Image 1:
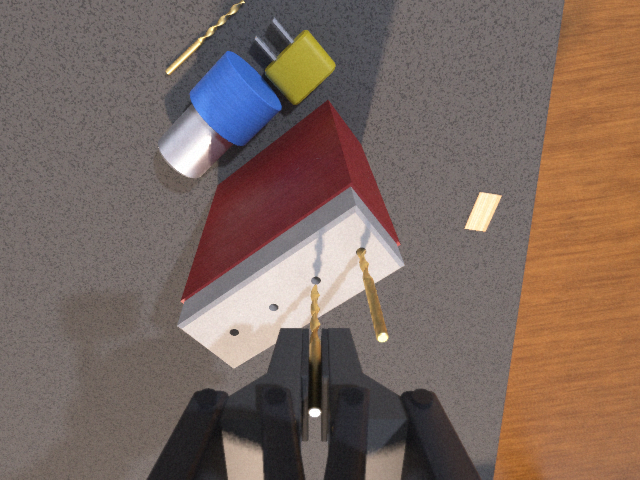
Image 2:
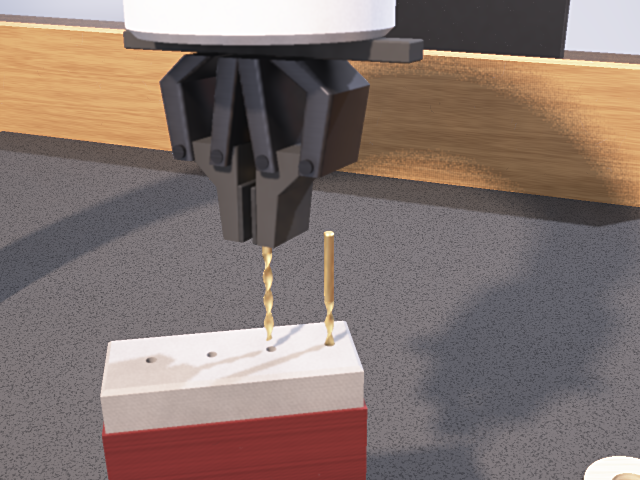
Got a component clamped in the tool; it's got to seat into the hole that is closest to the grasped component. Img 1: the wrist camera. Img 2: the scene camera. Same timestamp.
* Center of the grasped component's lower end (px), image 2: (269, 339)
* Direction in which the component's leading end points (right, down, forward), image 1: [-0.01, -0.44, 0.90]
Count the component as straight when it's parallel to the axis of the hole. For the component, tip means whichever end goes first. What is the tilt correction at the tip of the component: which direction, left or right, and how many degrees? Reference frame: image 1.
Left, 3°
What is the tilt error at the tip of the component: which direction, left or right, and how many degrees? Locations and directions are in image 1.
Right, 3°
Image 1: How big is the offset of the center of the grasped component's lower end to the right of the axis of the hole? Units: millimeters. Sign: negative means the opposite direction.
0
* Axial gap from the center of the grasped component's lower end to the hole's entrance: 4 mm
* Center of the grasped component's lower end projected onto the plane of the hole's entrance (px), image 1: (314, 281)
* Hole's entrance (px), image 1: (315, 280)
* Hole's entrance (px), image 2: (271, 349)
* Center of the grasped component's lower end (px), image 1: (315, 288)
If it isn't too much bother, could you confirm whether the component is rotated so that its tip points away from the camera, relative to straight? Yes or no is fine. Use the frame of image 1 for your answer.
Yes
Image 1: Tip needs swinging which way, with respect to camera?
Toward the camera.
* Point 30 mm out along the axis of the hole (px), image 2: (268, 272)
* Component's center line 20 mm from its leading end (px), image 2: (267, 285)
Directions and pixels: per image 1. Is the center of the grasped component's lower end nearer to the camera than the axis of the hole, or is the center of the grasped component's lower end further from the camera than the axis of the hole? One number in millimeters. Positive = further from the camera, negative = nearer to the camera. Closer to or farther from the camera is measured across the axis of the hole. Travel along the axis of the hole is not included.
0
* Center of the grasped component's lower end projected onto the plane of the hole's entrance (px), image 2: (269, 349)
